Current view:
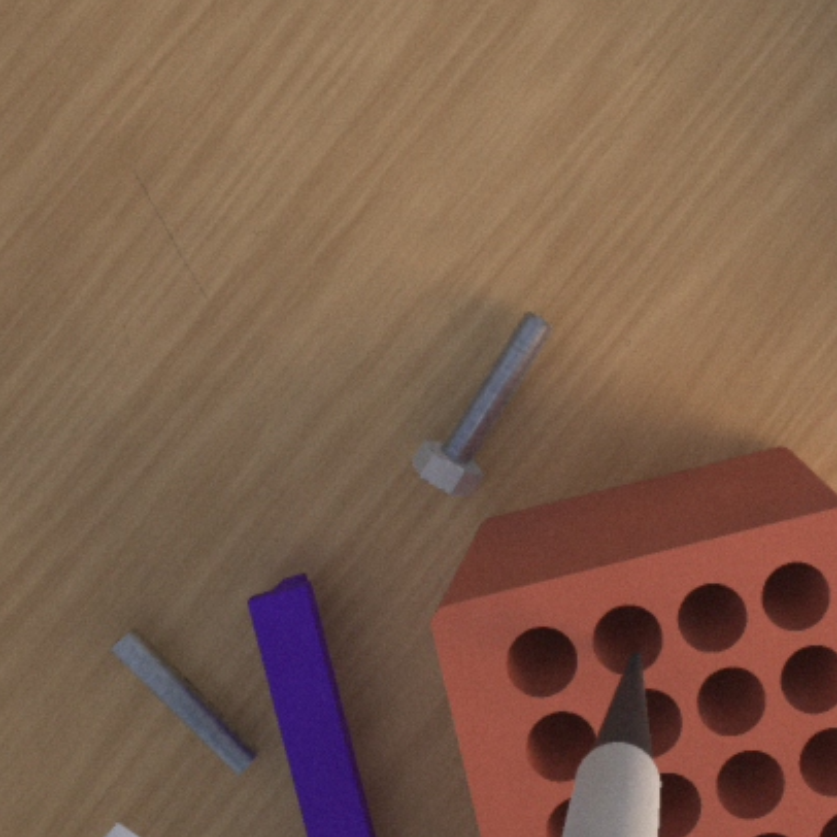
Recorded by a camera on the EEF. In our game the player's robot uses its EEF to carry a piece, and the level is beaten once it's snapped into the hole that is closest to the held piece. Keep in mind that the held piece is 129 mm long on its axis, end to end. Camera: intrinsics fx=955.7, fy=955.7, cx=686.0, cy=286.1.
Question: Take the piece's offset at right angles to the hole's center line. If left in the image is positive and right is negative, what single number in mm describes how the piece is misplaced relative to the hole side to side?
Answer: -1.4 mm

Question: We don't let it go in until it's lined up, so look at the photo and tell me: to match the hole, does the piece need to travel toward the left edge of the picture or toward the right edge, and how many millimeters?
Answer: Toward the left edge, 1.4 mm

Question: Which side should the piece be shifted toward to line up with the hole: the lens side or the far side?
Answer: the lens side

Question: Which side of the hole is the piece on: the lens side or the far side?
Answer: the far side

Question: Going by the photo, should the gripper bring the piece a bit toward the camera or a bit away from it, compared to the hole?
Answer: A bit toward the camera, 3.6 mm.

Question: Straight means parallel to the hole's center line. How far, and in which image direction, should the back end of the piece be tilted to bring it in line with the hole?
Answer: 5° to the right

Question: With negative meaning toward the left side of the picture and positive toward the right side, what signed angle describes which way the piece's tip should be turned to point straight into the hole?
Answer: -5°

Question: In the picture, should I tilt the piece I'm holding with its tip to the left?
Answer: Yes
